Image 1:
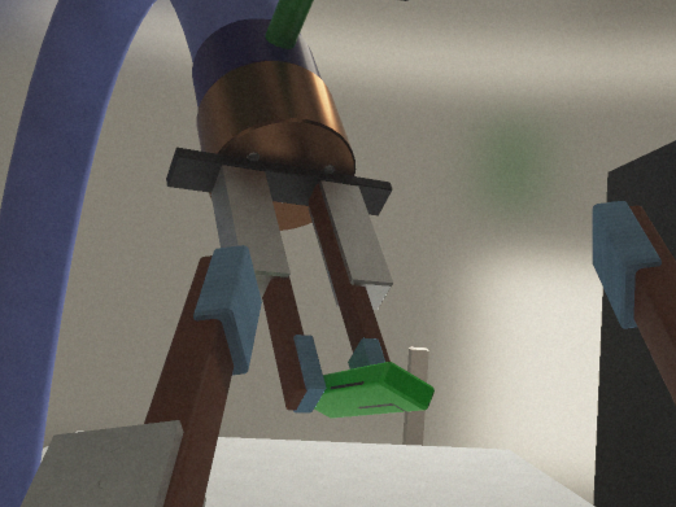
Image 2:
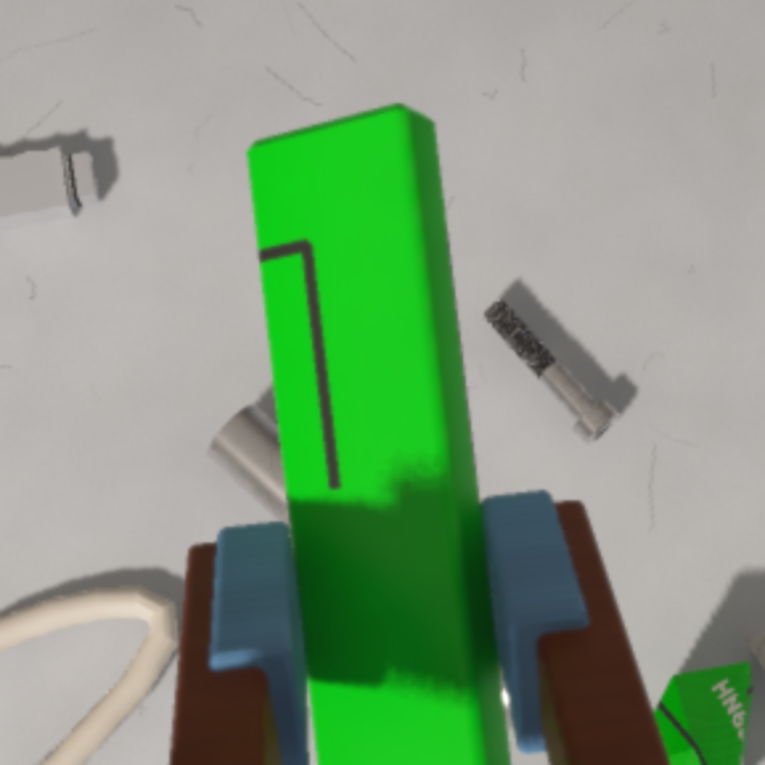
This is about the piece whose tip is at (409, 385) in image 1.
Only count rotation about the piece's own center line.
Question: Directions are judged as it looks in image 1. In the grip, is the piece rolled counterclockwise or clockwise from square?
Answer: clockwise
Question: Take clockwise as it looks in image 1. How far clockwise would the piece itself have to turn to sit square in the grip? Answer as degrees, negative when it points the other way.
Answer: -26.5
